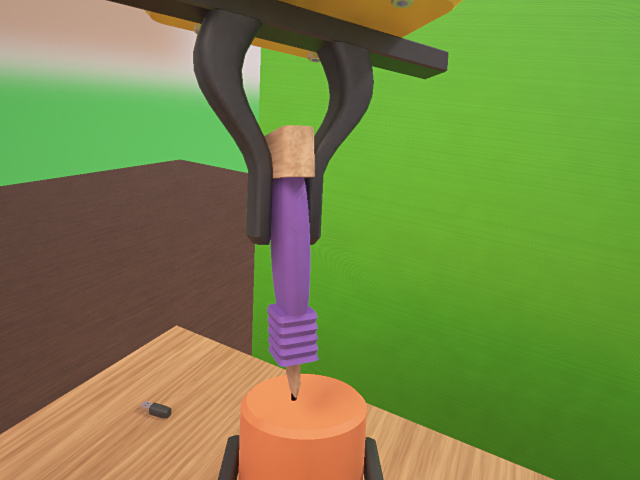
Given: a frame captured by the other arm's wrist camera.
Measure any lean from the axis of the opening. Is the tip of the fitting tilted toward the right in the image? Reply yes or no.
yes
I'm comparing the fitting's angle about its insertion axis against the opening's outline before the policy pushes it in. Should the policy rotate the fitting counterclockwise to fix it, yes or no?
No.
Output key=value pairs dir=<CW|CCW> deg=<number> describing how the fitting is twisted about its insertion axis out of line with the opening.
dir=CCW deg=19.2
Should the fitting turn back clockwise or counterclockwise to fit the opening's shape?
clockwise
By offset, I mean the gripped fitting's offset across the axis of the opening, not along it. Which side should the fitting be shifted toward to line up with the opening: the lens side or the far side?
the far side
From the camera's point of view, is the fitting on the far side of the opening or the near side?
The near side
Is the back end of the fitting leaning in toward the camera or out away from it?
toward
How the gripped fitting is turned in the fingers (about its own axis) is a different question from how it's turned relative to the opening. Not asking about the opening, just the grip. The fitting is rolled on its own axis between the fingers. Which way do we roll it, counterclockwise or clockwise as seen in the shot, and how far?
Counterclockwise, 5.9°
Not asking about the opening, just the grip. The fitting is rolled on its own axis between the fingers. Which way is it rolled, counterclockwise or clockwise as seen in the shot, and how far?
Clockwise, 5.9°
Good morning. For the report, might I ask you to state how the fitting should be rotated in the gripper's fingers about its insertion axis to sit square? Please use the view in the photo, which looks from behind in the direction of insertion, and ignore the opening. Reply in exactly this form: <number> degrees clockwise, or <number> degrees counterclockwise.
5.9 degrees counterclockwise
